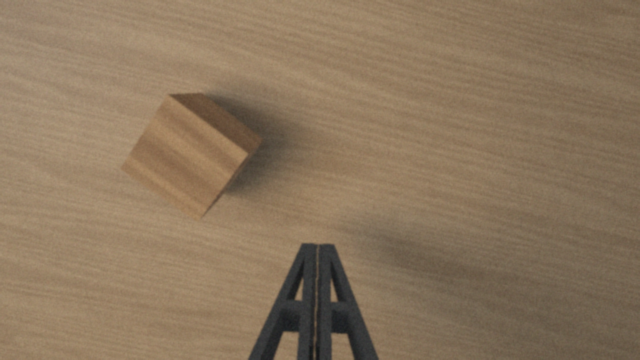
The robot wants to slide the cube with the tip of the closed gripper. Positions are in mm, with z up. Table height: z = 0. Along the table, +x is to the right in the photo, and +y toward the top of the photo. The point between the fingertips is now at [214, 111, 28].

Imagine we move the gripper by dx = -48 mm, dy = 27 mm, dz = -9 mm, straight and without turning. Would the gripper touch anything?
Yes.
